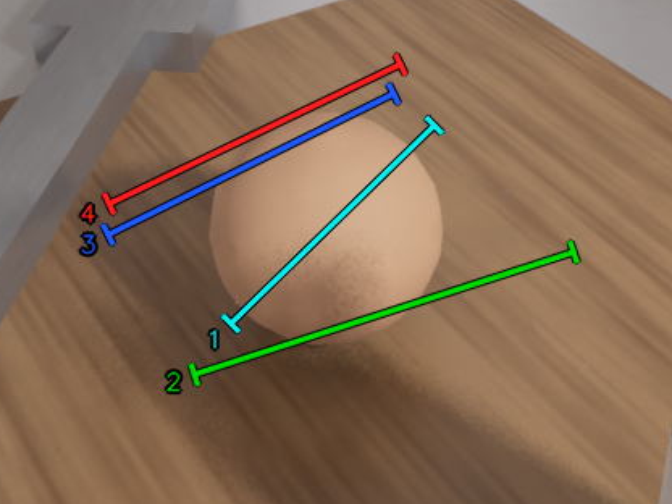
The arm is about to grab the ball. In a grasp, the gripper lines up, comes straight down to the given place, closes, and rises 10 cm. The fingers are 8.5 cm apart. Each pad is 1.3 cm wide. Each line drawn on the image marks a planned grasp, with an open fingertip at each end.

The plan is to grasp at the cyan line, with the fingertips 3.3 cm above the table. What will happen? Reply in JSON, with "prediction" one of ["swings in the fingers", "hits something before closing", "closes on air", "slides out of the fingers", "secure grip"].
{"prediction": "secure grip"}
